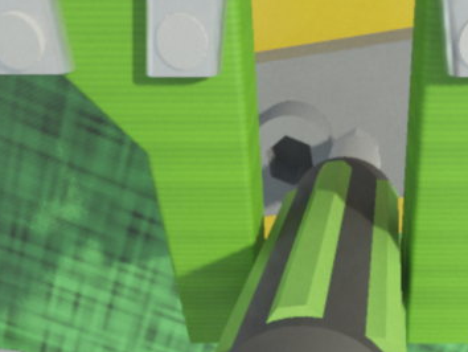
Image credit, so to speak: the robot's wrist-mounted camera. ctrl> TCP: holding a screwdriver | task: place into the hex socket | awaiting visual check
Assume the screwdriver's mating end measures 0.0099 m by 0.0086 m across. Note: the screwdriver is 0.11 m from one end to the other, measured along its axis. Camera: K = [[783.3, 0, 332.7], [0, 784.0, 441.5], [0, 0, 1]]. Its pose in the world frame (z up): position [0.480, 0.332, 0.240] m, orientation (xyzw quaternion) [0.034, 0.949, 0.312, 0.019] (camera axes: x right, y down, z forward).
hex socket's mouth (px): (290, 161)
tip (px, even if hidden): (356, 152)
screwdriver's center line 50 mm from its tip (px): (342, 223)
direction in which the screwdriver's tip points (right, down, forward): [0.06, -0.52, 0.85]
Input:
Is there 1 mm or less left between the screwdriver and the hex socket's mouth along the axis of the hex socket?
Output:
yes
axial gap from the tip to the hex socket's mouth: 0.5 mm
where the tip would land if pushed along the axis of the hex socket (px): (356, 151)
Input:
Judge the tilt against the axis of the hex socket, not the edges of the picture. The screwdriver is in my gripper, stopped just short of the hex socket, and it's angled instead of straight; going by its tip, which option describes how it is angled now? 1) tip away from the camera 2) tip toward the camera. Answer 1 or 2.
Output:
1
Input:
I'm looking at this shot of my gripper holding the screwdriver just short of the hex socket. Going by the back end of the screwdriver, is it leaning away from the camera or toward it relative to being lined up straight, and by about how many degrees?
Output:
Toward the camera, 4.6°
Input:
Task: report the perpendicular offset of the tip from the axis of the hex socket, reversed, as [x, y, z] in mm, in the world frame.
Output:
[13.4, 0.9, 0.0]
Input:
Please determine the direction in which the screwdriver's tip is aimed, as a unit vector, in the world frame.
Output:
[-0.04, 0.09, -1.00]
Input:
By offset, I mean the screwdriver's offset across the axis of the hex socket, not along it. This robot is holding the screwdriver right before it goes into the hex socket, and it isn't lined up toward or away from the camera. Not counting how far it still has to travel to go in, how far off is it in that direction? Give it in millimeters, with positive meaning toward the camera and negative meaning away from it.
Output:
+3.1 mm
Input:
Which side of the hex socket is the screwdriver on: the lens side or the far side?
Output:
the lens side
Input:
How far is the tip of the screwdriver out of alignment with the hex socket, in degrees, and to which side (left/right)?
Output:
3.3 degrees, right
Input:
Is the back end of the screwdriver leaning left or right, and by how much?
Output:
Left, 3.3°
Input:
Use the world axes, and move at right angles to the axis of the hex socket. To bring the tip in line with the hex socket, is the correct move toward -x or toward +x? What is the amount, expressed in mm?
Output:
+x, 13.4 mm
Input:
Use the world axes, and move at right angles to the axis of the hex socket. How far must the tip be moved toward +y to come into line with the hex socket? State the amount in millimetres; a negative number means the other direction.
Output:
0.9
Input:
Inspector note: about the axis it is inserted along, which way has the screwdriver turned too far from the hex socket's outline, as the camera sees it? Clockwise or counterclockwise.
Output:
clockwise
